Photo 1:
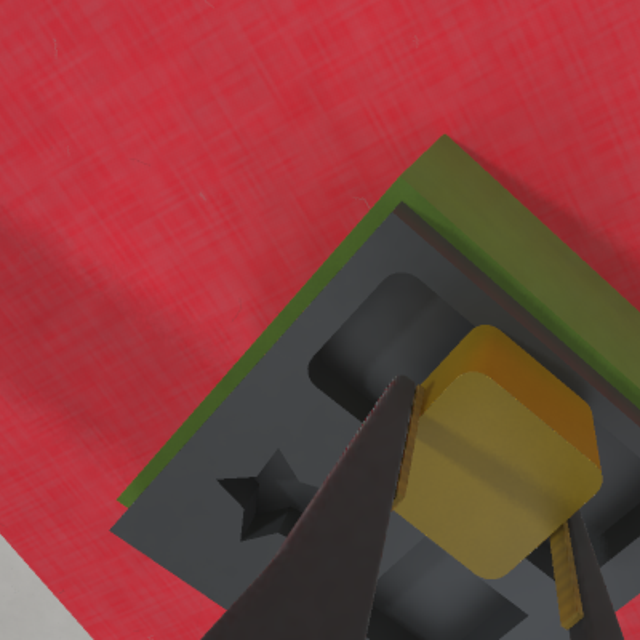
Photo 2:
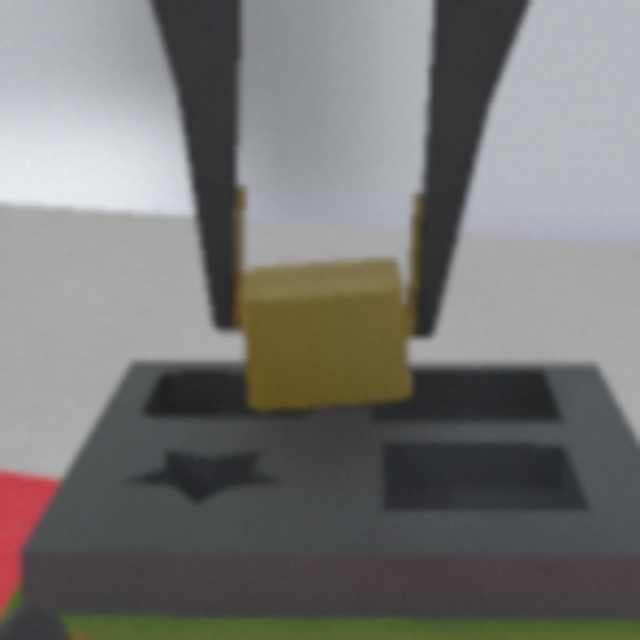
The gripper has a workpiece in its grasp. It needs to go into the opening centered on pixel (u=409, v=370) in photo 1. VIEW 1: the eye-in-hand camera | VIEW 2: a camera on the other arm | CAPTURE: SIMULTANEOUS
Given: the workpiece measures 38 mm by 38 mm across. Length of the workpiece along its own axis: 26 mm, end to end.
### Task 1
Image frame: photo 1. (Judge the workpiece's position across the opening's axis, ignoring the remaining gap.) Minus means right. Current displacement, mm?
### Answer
-22.5 mm
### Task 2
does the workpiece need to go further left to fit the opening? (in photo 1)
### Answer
yes
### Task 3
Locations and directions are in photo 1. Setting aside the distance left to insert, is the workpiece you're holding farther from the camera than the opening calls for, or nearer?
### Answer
Farther
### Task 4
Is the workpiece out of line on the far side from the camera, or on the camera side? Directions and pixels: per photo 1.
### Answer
On the far side from the camera, 8.1 mm.
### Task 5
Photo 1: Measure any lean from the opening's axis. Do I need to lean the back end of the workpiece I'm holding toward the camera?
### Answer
No.
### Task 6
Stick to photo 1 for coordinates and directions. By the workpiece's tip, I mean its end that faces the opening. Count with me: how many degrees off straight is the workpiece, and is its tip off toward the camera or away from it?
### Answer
2 degrees, away from the camera.
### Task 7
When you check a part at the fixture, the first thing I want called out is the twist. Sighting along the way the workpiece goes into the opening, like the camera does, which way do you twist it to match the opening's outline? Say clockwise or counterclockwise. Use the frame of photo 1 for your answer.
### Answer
clockwise
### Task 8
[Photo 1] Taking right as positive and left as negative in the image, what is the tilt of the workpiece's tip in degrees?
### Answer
4°
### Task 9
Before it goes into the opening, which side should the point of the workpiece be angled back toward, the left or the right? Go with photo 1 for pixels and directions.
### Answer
It should be angled back toward the left.
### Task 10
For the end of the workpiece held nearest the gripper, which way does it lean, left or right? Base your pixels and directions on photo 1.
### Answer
left
